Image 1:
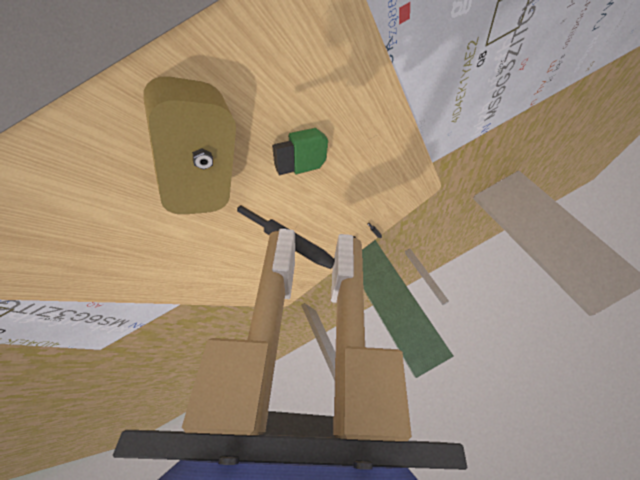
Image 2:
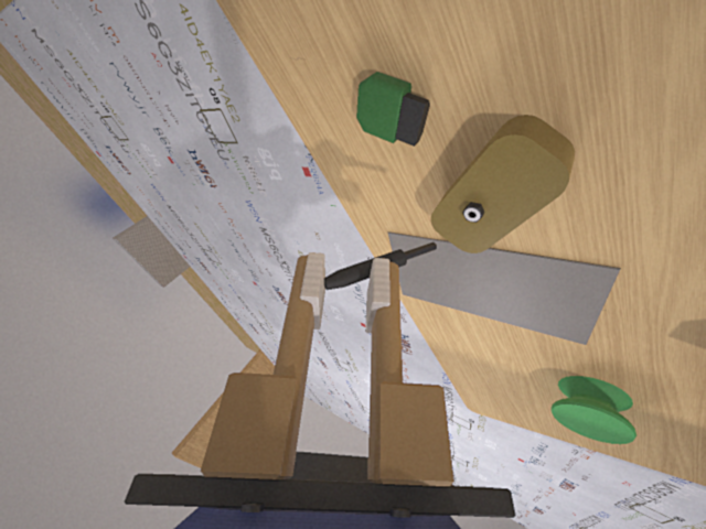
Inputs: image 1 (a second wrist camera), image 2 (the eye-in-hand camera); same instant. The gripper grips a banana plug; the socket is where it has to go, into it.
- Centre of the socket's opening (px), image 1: (203, 162)
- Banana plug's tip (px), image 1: (238, 208)
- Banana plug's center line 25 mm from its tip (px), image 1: (280, 233)
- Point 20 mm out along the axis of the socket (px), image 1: (212, 187)
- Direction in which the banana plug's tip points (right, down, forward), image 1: [-0.85, -0.49, 0.20]
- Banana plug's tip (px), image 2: (434, 245)
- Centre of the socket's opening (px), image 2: (472, 214)
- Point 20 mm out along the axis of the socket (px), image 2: (459, 238)
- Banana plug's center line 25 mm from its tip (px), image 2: (388, 262)
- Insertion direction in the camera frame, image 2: [0.50, -0.67, 0.55]
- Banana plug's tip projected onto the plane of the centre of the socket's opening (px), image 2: (459, 204)
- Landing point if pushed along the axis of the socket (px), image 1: (221, 163)

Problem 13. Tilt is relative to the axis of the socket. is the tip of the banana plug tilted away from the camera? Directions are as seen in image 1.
no

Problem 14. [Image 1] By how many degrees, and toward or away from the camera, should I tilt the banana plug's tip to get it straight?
2 degrees, away from the camera.

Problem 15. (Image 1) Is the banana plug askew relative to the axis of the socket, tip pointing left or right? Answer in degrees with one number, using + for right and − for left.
-32

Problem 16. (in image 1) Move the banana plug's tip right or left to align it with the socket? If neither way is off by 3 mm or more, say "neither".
Left

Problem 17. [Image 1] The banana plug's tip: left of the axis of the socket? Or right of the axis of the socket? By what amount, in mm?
8.1 mm right

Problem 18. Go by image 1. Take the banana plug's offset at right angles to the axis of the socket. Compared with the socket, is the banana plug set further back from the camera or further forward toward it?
Further back
